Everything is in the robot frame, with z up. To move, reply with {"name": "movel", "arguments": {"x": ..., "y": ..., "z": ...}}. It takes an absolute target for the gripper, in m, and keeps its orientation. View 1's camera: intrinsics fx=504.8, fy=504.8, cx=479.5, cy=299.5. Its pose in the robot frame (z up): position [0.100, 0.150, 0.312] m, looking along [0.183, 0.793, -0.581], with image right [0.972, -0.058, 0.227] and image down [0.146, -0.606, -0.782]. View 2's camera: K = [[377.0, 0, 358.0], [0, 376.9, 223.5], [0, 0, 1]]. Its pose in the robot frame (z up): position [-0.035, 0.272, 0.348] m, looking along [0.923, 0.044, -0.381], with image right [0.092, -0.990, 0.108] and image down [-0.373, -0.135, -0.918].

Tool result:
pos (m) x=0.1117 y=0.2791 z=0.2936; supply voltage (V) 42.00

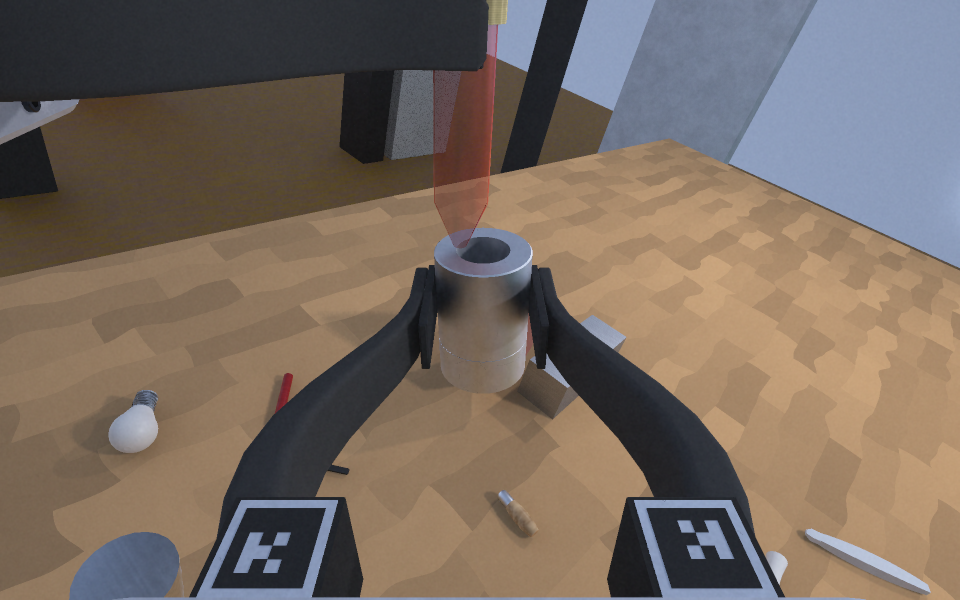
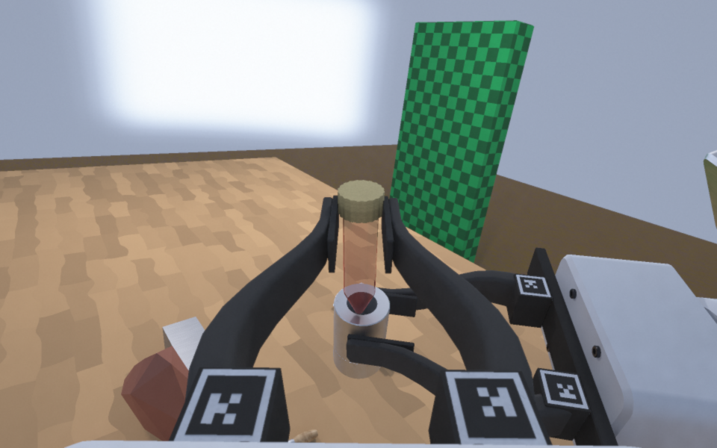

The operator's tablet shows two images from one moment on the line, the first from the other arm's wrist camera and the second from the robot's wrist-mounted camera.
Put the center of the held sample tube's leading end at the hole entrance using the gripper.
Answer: {"name": "movel", "arguments": {"x": 0.1184, "y": 0.2783, "z": 0.2940}}

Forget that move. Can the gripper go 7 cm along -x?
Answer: {"name": "movel", "arguments": {"x": 0.0417, "y": 0.2791, "z": 0.2936}}
